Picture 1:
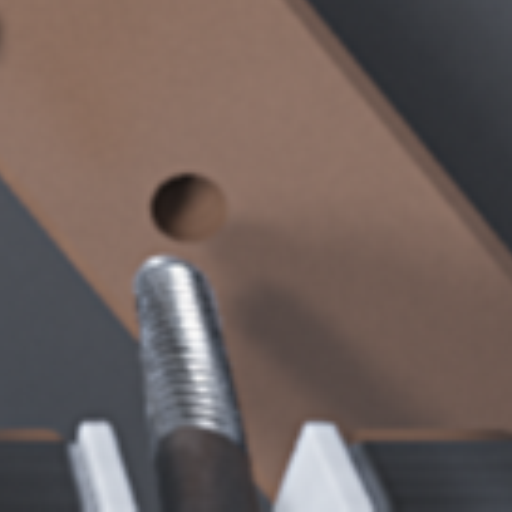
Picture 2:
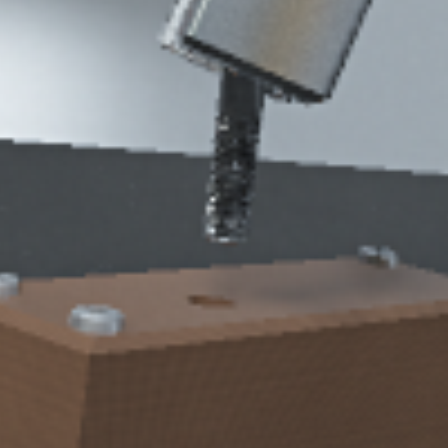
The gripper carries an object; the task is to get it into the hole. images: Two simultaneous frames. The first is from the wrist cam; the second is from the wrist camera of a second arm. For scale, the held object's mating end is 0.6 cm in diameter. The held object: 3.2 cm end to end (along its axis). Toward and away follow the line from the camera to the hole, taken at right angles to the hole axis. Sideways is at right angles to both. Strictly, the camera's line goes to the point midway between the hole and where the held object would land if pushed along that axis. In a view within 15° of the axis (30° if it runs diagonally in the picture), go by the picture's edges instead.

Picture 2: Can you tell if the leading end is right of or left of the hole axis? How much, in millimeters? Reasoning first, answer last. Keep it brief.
Leading end at x=225, y=235, hole at x=211, y=301
Gap along the axis ≈ 9.5 mm
Pushed straight in, it lands at x=216, y=309
Its miss has a component of 6.0 px right
Scale that way ≈ 7.7 px/mm
Offset = 6.0 / 7.7 = 0.8 mm
Answer: right, 0.8 mm
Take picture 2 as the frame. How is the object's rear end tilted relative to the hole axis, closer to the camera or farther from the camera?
closer
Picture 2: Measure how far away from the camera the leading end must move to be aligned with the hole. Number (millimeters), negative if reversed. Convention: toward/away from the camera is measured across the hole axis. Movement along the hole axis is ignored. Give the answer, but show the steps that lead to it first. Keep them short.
Picture 2: leading end at x=225, y=235, hole at x=211, y=301
Picture 1: leading end at x=173, y=290, hole at x=188, y=208
Let g be the gap along the axis, d the offset away from picture 2's camera, and s the offset to the right in picture 2
s ≈ 0.8 mm
In picture 2 it looks 8.5 mm out along the axis: 0.98 g + 0.2 d = 8.5
In picture 1 it looks -4.0 mm across the axis (right is positive): 0.82 d - 0.58 s = -4.0
Solving: g = 9.6 mm, d = -4.3 mm
Answer: 4.3
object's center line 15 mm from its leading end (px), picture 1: x=199, y=449
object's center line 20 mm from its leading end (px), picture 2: x=242, y=87
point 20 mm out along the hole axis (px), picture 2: x=230, y=150
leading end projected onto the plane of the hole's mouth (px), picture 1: x=136, y=208
